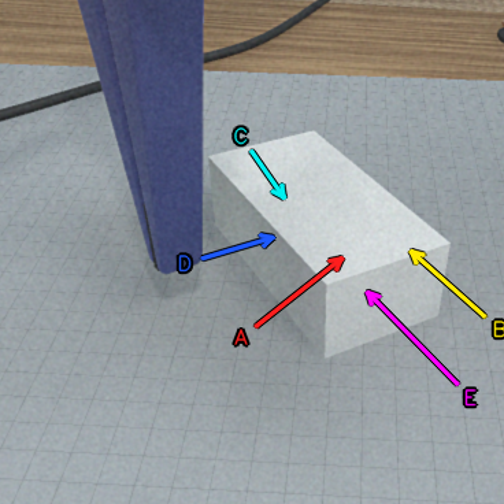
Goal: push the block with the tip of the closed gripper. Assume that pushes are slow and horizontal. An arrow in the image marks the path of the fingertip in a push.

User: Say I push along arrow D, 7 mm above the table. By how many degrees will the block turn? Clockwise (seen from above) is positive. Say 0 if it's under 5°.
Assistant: 15

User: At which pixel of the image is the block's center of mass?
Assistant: (318, 232)

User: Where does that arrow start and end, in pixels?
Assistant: From (202, 258) to (272, 237)
